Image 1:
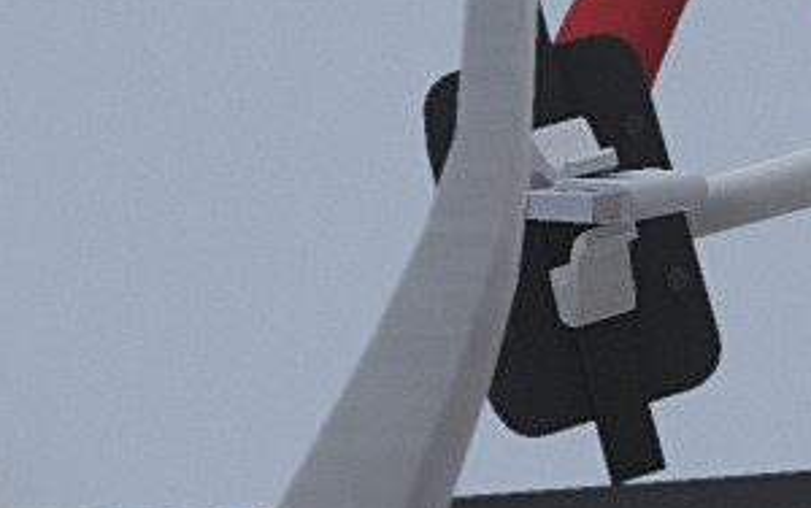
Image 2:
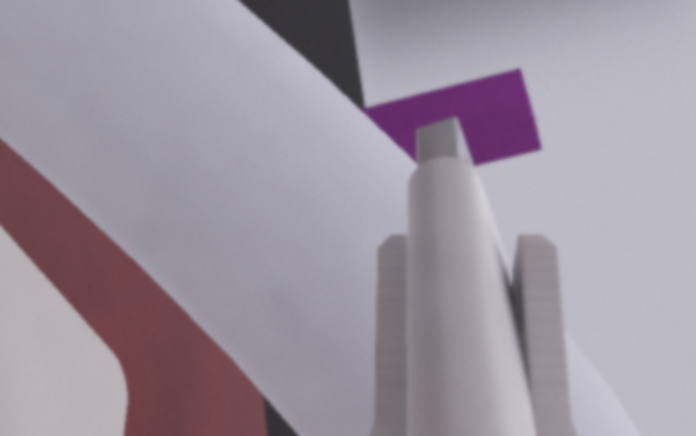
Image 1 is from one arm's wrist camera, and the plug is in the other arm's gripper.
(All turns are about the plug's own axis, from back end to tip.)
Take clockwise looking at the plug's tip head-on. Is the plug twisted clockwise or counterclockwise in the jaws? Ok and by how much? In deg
Clockwise, 19 degrees

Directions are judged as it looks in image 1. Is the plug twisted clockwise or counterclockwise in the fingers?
Clockwise

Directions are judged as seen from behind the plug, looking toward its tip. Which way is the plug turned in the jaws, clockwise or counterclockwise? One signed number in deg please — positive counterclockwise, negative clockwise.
19
